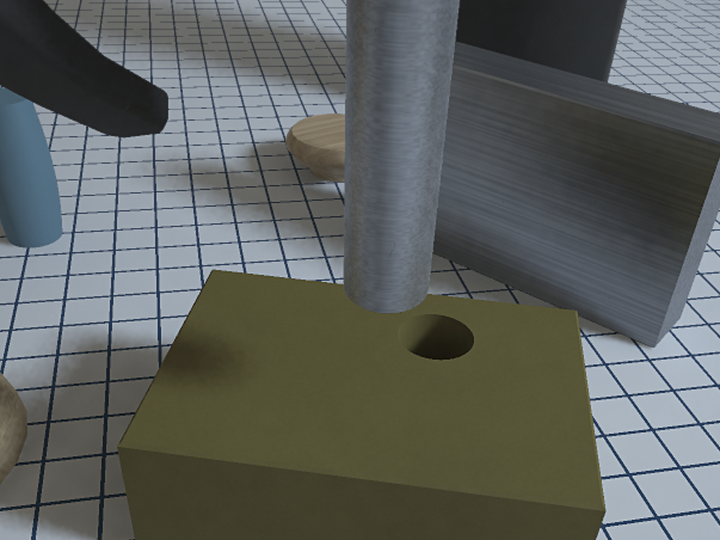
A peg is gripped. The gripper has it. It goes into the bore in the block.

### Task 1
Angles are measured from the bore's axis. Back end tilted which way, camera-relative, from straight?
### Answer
Toward the camera.

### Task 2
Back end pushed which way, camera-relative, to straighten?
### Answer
Away from the camera.

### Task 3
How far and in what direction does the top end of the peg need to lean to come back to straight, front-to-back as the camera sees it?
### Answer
7° away from the camera

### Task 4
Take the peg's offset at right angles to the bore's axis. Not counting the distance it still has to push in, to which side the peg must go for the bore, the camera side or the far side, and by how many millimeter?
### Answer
To the far side, 23 mm.

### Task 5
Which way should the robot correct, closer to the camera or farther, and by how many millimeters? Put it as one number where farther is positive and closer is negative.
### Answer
+23 mm

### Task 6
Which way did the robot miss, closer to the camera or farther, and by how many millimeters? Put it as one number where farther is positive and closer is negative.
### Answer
-23 mm

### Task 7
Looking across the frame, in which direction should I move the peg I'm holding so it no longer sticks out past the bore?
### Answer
To the right.
